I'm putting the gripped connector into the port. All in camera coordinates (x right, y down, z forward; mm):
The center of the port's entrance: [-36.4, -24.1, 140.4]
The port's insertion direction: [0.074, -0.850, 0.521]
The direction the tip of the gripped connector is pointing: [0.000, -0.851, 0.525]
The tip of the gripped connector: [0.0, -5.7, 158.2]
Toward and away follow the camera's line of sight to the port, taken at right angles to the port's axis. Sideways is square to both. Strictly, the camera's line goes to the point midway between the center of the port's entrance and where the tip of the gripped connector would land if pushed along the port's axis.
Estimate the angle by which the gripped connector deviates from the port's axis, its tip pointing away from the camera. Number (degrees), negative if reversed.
1
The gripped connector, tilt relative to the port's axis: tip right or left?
Left
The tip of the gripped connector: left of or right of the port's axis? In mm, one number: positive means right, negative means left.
41.1
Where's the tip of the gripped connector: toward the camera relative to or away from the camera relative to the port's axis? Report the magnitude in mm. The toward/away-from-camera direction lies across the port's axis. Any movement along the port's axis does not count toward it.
Away, 16.8 mm
